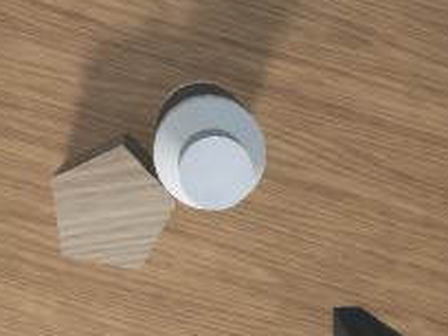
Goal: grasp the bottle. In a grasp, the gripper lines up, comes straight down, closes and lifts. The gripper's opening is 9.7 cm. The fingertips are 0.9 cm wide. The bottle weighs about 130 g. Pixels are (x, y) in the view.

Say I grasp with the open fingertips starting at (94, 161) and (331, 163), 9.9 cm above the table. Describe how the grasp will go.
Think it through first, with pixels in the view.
Way in: clear.
The fingers overlap it by 2.1 cm from their tips.
Width at the pads: 2.9 cm
Once gripped, the pads press on it about 30° from head-on.
Weight: about 130 g
Center of mass: (205, 140), 0.0 cm horizontally from the middle of where it's gripped
The pads can hold that.
Answer: It's held firmly, and lifts cleanly.
